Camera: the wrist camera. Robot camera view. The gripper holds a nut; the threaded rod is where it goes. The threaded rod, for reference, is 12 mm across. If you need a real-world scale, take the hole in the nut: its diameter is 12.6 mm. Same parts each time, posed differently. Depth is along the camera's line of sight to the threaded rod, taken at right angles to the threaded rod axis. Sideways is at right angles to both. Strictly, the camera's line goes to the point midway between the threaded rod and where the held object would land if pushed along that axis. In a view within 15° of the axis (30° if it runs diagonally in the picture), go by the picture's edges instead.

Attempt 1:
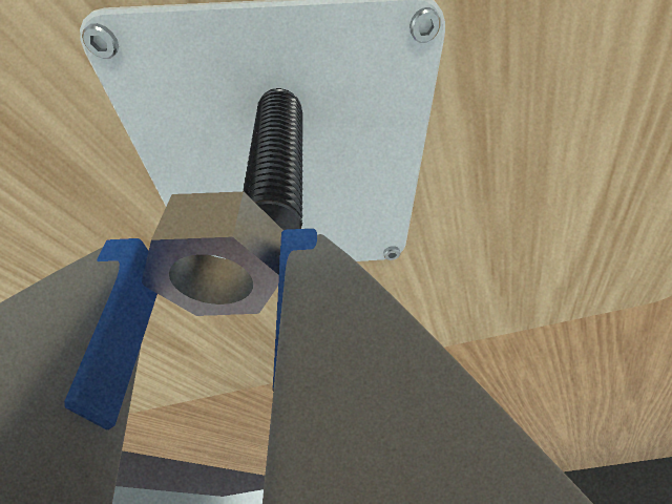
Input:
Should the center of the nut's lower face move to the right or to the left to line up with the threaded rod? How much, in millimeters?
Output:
right, 8 mm

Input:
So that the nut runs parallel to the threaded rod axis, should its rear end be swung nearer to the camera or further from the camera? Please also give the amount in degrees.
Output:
further, 1°

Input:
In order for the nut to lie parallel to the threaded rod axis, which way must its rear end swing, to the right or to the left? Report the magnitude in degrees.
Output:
right, 2°
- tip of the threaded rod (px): x=270, y=225
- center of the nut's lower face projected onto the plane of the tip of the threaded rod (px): x=226, y=222
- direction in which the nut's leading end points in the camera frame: [-0.03, -0.74, 0.67]

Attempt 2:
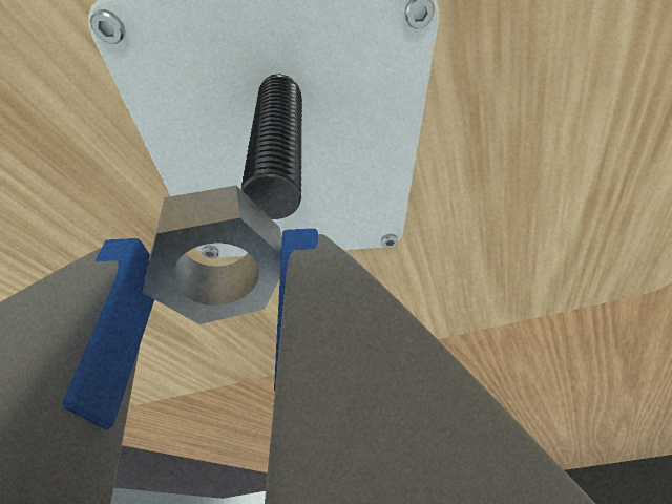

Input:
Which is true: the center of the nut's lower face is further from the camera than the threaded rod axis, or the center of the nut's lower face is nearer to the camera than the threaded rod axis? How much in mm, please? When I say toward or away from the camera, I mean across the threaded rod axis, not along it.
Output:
further, 3 mm

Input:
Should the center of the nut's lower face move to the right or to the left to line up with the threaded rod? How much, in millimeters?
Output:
right, 8 mm

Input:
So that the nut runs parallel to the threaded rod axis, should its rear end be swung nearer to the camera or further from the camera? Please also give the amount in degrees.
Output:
further, 13°

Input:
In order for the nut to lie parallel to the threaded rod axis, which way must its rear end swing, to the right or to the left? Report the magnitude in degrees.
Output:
left, 8°
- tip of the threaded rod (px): x=271, y=199
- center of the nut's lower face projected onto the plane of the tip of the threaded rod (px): x=225, y=202
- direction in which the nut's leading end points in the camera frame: [-0.26, -0.61, 0.75]

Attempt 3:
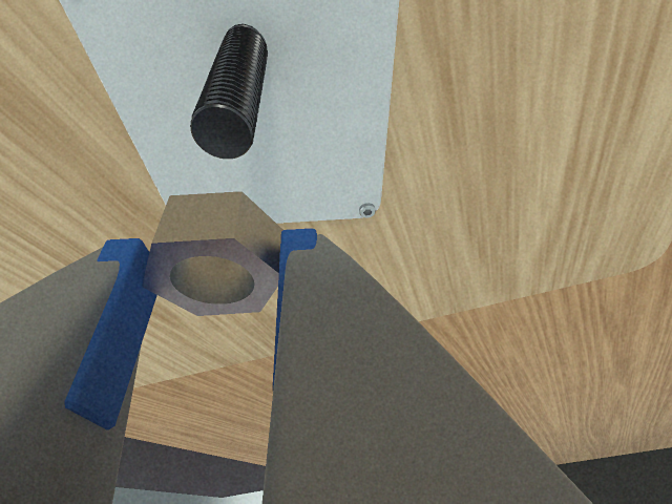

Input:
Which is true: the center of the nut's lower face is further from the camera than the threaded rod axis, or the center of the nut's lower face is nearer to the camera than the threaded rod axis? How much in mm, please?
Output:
further, 8 mm

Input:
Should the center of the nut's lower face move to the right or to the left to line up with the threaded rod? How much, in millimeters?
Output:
left, 4 mm

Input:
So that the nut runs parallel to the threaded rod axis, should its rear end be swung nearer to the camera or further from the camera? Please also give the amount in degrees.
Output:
0°

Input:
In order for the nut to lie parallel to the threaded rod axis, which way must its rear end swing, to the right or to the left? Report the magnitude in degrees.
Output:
0°
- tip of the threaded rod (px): x=221, y=134
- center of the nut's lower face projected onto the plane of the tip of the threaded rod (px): x=235, y=171
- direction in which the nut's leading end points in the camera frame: [-0.06, -0.76, 0.65]
